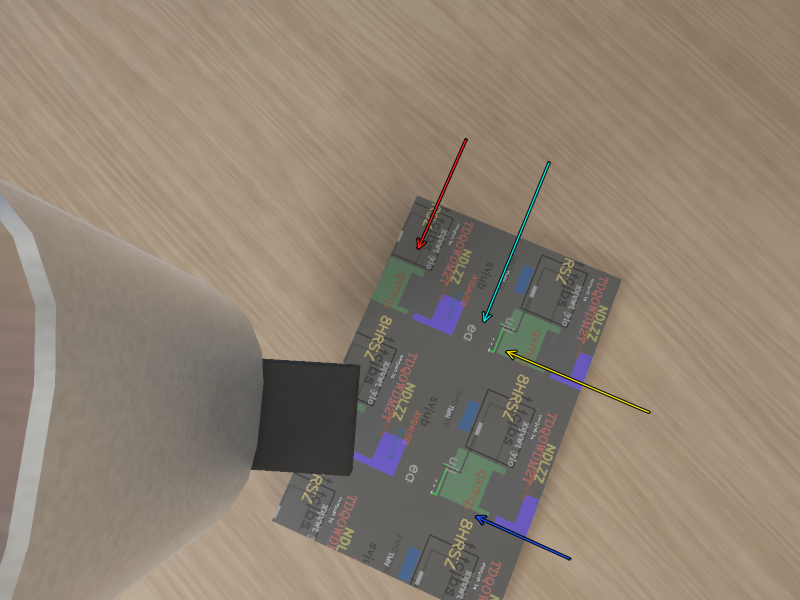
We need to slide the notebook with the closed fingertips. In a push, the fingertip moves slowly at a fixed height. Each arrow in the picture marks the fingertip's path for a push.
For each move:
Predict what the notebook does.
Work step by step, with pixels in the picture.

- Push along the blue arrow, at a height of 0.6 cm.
Center of mass: [451, 395]
Path: [569, 558] to [476, 516]
Looking along the push, its line passes 3.5 cm left of the center of mass.
Pushing on the left turns it clockwise.
Answer: It slides, and turns clockwise by about 15° (seen from above).
